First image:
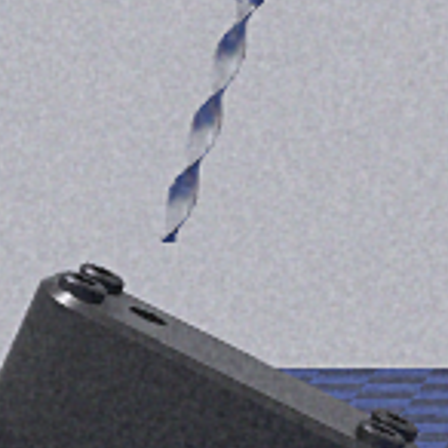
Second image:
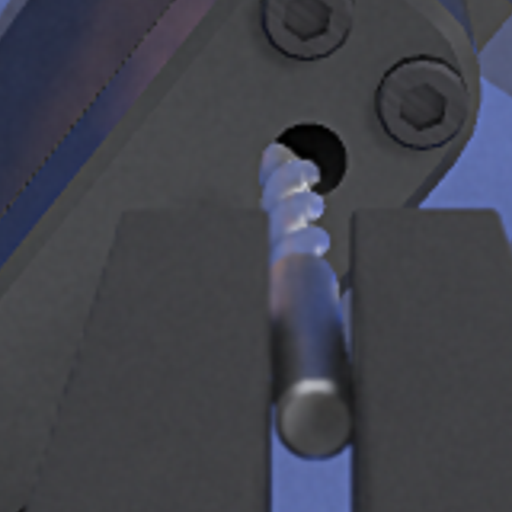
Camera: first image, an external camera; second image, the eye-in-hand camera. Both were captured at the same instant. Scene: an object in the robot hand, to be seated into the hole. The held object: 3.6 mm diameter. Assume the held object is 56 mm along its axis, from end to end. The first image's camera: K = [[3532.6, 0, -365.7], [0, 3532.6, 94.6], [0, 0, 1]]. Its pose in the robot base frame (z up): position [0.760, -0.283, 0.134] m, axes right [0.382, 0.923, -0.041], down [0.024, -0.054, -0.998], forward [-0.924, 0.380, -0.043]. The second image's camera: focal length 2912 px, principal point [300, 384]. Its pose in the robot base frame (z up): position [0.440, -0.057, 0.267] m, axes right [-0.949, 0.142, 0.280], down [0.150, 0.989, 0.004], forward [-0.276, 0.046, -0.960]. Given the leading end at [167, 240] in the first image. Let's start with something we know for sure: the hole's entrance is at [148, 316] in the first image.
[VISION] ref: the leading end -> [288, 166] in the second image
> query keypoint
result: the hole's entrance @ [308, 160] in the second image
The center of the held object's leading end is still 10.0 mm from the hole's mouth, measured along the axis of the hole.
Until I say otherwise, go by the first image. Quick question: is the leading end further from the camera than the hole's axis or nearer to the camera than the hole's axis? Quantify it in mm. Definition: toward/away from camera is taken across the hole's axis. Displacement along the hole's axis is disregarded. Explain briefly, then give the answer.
The first image: leading end at [167, 240], hole at [148, 316]
The second image: leading end at [288, 166], hole at [308, 160]
Let g be the gap along the axis, d the offset away from the first image's camera, and s the offset to the right in the first image
s ≈ -1.8 mm
In the first image it looks 9.3 mm out along the axis: 0.98 g + 0.2 d = 9.3
In the second image it looks -1.2 mm across the axis (right is positive): 0.87 d - 0.49 s = -1.2
Solving: g = 10.0 mm, d = -2.4 mm
So: nearer, 2.4 mm
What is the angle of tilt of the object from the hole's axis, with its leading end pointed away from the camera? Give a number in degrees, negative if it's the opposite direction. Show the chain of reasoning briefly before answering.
If it were straight, the object would be seen about 80° from end-on
It's seen about 78° from end-on
Its rear end leans 80 - 78 = 2° nearer to the camera, so its leading end points further from the camera
So: 2
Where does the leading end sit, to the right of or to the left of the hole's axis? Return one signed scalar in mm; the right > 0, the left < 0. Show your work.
Leading end at [167, 240], hole at [148, 316]
Gap along the axis ≈ 10.0 mm
Pushed straight in, it lands at [133, 313]
Its miss has a component of 14.8 px to the left
Scale that way ≈ 8.3 px/mm
Offset = 14.8 / 8.3 = 1.8 mm
So: -1.8
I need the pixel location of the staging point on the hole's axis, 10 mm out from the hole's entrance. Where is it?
[182, 243]
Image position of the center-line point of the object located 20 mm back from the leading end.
[219, 85]
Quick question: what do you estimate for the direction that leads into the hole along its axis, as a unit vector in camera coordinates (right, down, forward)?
[-0.38, 0.90, 0.20]
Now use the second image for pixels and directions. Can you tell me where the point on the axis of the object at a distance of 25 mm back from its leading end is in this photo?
[298, 260]
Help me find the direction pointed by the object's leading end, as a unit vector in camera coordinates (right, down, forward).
[-0.03, -0.27, 0.96]
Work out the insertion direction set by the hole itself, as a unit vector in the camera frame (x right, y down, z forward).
[0.00, -0.37, 0.93]
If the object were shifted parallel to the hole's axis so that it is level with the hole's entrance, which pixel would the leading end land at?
[288, 120]
